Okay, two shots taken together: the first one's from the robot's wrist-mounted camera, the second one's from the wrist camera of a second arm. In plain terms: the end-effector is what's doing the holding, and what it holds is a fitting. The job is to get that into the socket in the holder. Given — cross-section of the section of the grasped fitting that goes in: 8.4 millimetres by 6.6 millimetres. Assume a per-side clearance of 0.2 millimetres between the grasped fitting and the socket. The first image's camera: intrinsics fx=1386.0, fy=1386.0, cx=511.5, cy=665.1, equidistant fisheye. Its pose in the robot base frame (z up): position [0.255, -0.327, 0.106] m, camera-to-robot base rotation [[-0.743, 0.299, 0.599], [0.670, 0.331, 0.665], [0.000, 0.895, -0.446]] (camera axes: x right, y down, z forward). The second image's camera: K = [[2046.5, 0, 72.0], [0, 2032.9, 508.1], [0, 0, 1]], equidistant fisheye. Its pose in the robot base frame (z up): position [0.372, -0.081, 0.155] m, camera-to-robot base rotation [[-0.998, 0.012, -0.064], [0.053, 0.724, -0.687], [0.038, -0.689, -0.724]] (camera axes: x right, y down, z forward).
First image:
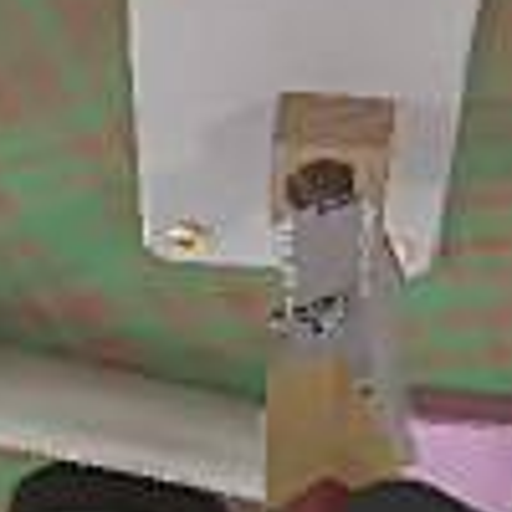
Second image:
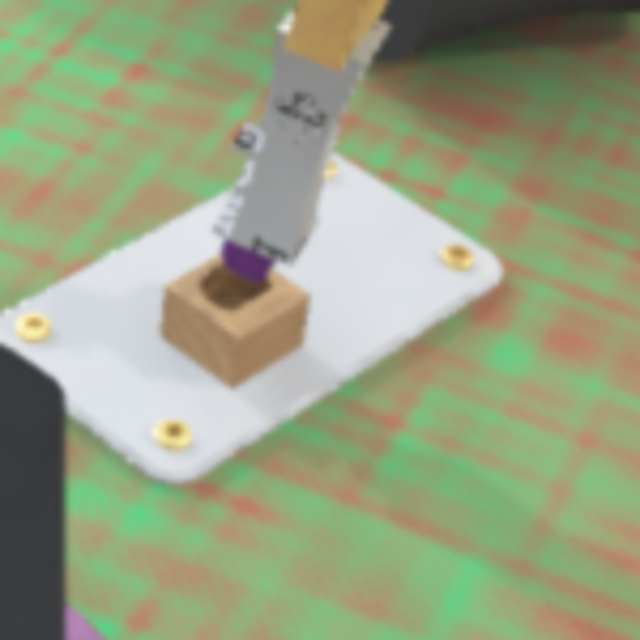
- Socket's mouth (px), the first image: [327, 191]
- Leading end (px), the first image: [338, 218]
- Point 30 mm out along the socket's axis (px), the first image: [302, 417]
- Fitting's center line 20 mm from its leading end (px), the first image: [340, 343]
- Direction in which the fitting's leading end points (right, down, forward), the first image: [-0.10, -0.80, 0.58]
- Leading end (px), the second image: [253, 261]
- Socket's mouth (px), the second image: [238, 287]
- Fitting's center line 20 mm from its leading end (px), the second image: [303, 120]
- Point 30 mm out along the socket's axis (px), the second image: [263, 78]
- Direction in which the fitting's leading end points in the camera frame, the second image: [-0.22, 0.72, 0.66]
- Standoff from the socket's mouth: 4.6 mm
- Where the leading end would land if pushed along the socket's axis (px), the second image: [250, 291]
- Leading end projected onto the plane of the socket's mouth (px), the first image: [341, 188]
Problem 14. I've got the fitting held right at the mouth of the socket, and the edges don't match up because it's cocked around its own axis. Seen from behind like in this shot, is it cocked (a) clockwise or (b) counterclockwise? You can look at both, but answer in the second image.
b
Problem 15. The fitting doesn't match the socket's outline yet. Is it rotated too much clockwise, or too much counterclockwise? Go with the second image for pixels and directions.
It's rotated too much counterclockwise.
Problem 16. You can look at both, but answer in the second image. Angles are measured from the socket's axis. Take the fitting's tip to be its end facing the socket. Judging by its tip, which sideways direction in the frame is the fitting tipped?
Left
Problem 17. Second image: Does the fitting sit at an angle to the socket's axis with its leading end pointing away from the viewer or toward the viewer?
Toward
